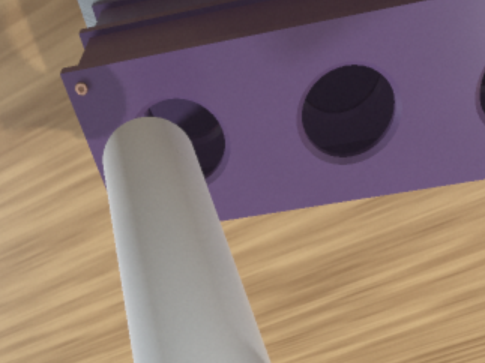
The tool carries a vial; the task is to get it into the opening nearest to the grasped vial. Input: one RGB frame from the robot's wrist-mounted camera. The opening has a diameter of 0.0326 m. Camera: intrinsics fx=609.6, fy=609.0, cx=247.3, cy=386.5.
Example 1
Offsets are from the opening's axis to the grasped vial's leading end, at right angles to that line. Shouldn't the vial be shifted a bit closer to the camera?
No
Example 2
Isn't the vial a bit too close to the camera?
Yes
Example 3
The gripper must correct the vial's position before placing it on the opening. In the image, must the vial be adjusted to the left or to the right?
To the right
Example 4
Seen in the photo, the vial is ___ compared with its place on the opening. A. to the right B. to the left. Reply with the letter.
B
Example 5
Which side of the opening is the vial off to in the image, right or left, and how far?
Left, 9.2 mm
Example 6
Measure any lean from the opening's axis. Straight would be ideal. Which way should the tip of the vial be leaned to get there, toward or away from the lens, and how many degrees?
Toward the lens, 4°
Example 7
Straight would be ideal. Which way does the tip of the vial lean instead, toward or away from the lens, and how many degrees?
Away from the lens, 4°
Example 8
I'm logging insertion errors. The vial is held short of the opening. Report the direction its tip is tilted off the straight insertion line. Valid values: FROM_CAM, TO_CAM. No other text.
FROM_CAM
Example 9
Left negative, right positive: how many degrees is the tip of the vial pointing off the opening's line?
-13°
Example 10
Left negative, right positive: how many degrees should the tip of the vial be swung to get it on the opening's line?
13°
